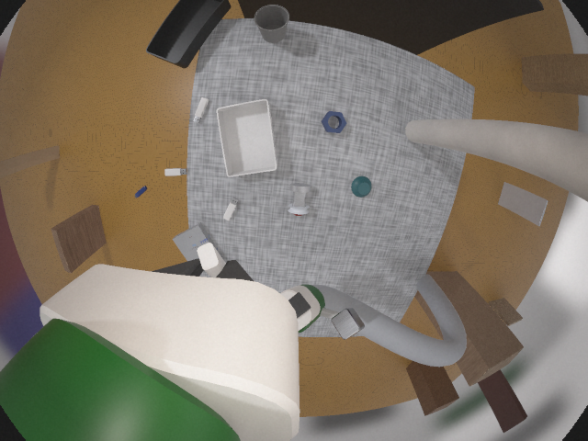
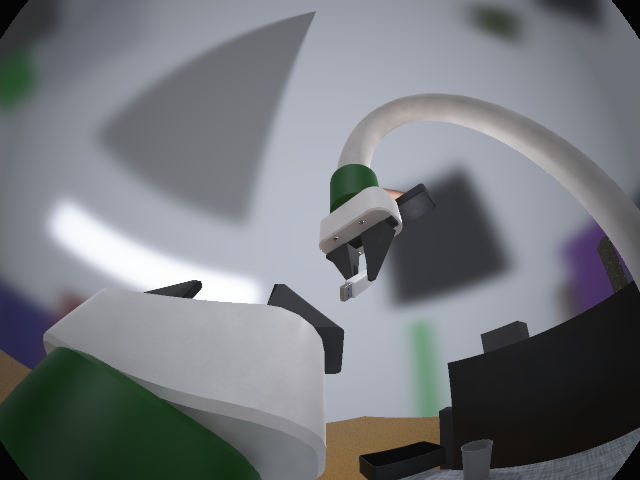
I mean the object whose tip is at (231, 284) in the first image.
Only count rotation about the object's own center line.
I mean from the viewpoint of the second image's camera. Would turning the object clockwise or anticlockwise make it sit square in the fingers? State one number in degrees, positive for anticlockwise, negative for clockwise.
28
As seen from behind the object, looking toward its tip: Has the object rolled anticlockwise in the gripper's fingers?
Yes
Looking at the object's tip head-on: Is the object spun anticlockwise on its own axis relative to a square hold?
No
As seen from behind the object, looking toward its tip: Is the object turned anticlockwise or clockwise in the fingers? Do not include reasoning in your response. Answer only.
Anticlockwise
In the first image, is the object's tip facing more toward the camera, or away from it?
Away
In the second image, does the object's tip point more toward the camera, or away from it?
Toward
